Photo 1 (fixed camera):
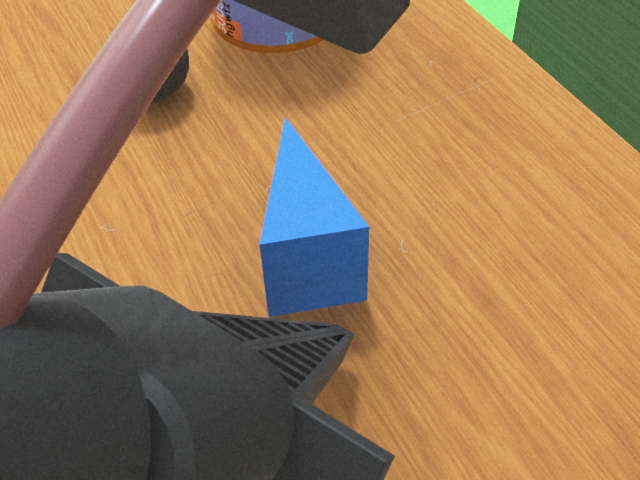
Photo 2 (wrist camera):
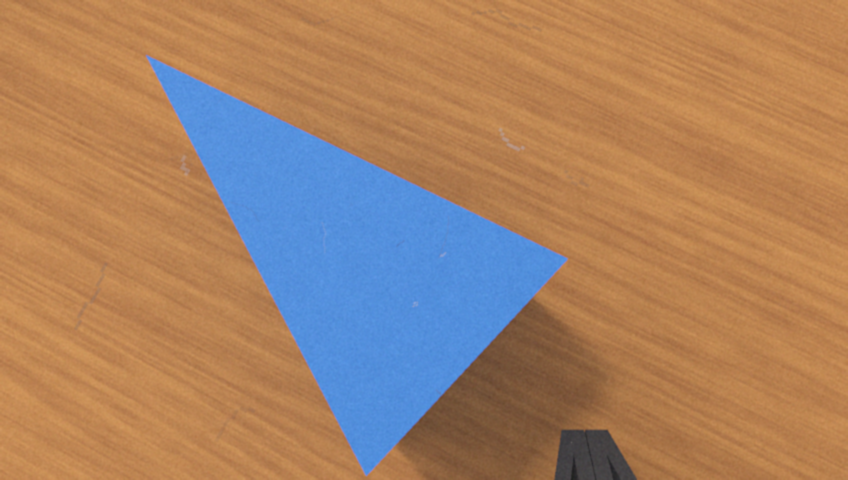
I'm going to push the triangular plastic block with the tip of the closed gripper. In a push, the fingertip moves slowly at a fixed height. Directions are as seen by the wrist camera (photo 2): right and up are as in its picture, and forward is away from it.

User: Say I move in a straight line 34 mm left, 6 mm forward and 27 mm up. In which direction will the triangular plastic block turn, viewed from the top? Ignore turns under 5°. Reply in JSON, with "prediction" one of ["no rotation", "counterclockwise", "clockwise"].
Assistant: {"prediction": "no rotation"}
